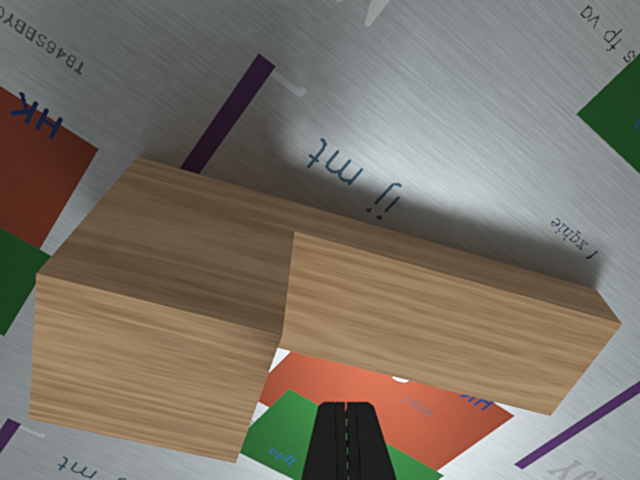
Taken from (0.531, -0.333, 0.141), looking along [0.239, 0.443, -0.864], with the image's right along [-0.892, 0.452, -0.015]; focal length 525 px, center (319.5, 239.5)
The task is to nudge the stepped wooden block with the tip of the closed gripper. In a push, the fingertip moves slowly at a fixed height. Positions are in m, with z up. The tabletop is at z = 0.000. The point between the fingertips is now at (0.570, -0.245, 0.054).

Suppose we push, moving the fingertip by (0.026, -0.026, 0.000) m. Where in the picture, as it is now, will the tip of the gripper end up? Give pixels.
(188, 369)

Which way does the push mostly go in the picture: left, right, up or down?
left

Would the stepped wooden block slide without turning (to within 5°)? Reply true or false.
true
